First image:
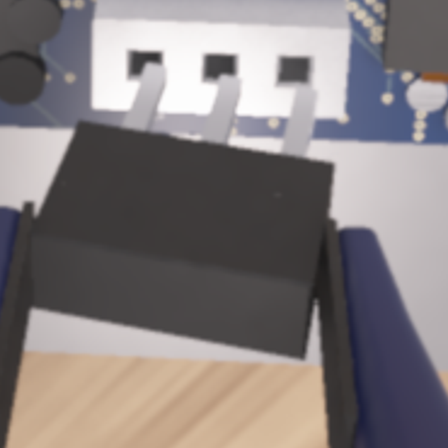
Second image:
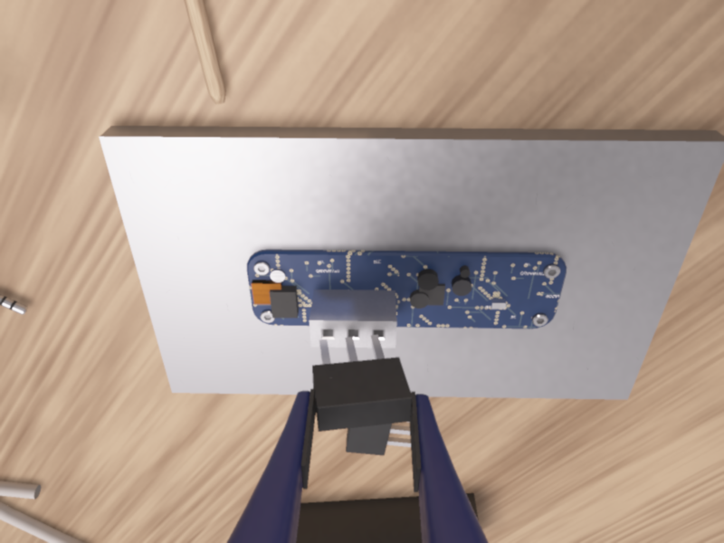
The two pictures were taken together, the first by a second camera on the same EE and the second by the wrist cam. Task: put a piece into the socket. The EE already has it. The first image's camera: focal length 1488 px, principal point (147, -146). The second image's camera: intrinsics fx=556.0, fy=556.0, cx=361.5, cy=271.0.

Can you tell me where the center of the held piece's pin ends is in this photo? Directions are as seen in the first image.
(231, 85)
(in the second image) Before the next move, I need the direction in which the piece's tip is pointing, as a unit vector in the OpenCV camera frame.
[-0.16, -0.52, 0.84]
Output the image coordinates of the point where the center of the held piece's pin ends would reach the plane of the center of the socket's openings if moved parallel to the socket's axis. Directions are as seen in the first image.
(231, 70)
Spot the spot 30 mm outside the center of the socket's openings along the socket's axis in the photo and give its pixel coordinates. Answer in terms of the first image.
(217, 250)
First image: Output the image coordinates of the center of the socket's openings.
(219, 69)
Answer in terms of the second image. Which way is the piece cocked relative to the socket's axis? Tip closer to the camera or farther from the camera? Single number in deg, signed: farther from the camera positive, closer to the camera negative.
4.2
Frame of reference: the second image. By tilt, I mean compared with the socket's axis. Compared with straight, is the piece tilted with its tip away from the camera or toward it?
It's tilted with its tip away from the camera.
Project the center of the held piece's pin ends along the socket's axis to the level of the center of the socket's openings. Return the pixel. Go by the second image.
(349, 334)
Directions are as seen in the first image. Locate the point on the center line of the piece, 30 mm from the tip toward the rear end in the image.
(170, 284)
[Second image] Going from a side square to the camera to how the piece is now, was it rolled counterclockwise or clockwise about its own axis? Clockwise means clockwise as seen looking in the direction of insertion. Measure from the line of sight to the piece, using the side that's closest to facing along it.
Clockwise
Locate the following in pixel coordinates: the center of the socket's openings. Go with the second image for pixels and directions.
(353, 334)
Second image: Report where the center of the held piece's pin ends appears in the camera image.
(348, 340)
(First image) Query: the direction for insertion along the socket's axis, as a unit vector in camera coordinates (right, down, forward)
[0.05, -0.41, 0.91]
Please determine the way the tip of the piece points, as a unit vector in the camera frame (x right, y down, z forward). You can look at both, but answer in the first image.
[0.23, -0.45, 0.86]
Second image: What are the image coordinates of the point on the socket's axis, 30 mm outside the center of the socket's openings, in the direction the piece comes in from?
(349, 408)
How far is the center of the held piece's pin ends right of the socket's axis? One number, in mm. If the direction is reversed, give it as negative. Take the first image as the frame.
1.2
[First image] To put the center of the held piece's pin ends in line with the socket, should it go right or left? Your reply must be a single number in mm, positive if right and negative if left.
-1.2
